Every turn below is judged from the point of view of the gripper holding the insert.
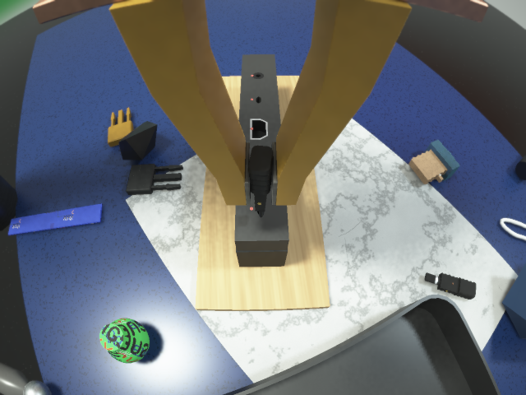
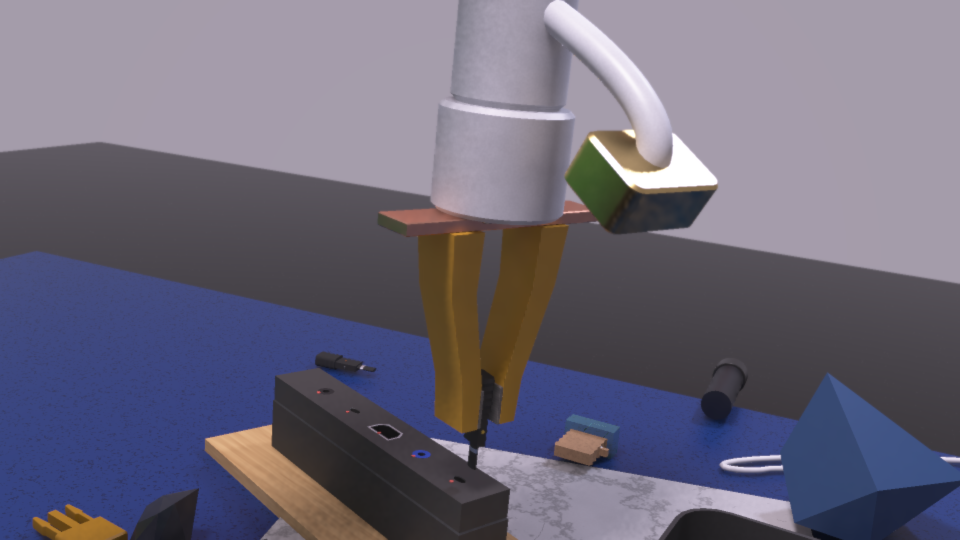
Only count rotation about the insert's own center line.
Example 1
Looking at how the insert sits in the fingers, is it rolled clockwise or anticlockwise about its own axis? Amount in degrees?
7° clockwise
